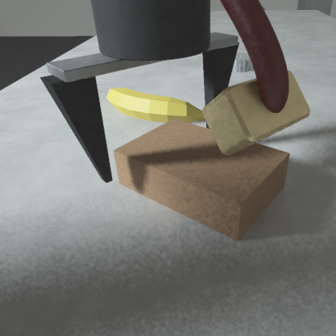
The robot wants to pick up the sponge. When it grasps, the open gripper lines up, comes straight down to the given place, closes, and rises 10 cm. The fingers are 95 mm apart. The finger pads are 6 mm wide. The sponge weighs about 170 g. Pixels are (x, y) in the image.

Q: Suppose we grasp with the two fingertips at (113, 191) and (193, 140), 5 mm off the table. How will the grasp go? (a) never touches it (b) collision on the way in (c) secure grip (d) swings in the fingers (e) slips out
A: c
